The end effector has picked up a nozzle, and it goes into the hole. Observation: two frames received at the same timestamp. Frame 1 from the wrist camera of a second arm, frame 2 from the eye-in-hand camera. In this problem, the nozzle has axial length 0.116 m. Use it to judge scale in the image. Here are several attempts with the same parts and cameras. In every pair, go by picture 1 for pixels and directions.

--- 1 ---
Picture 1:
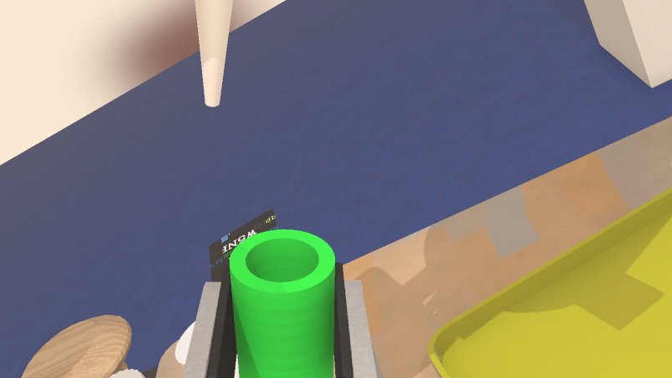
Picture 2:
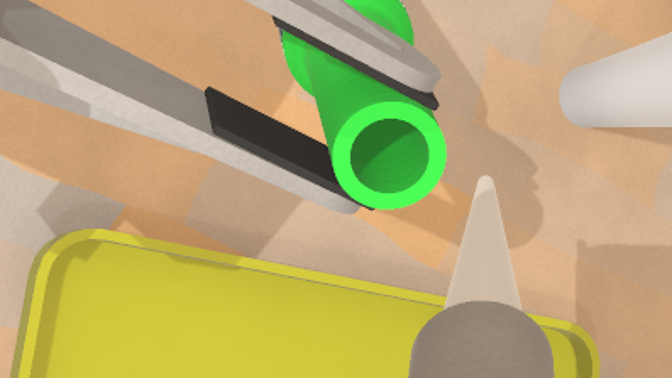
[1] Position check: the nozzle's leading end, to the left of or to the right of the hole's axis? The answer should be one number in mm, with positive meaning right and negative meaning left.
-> -10.0

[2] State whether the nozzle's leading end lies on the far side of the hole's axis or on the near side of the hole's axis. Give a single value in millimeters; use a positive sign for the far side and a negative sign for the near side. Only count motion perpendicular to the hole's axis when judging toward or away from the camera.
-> 6.7

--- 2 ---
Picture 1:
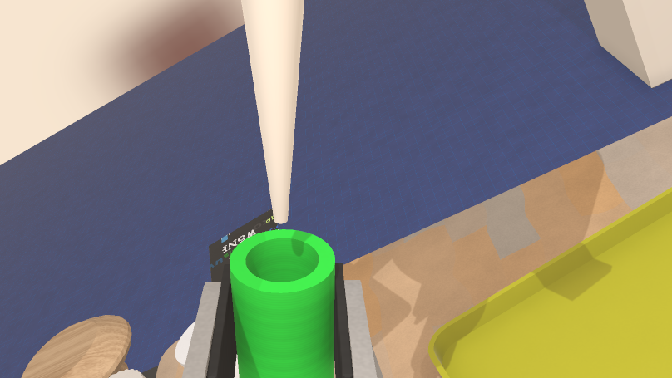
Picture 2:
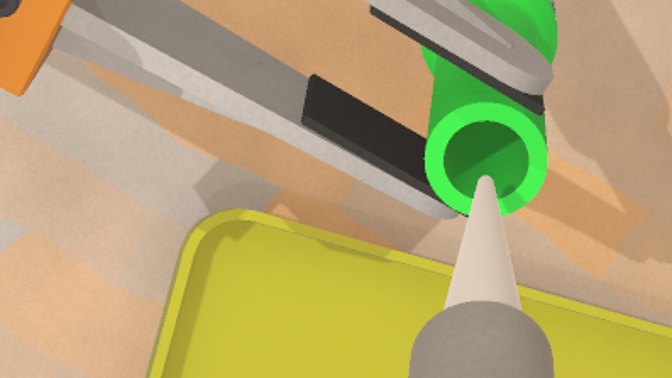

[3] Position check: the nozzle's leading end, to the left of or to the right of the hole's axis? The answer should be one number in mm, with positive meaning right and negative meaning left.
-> 0.0

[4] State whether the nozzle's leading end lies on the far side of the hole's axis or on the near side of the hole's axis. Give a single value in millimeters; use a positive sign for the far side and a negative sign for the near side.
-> 0.0
